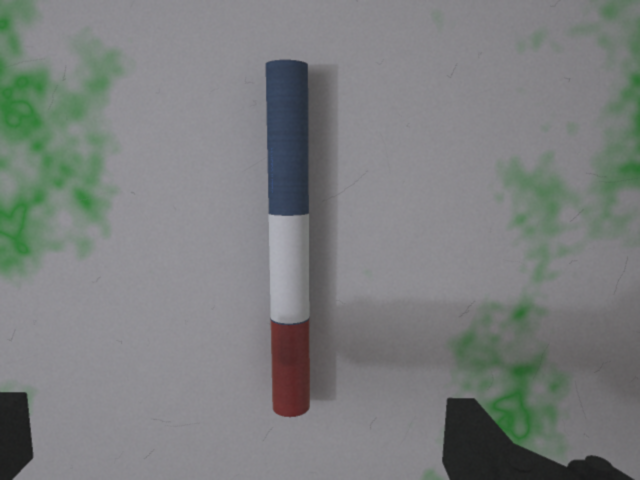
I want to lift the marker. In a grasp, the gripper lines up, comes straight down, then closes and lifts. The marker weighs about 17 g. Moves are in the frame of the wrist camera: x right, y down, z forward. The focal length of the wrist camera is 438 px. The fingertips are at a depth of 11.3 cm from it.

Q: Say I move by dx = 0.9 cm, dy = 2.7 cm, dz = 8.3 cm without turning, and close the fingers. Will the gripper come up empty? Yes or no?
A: No

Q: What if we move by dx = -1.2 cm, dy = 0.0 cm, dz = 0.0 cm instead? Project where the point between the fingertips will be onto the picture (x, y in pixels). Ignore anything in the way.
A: [190, 428]

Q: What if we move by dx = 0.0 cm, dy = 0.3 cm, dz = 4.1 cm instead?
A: [260, 386]

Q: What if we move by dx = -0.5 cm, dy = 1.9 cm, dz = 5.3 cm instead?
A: [250, 420]

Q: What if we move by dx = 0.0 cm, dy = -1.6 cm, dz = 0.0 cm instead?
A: [237, 364]

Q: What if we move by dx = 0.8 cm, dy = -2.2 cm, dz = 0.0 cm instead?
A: [269, 341]

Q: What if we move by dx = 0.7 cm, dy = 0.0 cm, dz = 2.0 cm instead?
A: [274, 399]
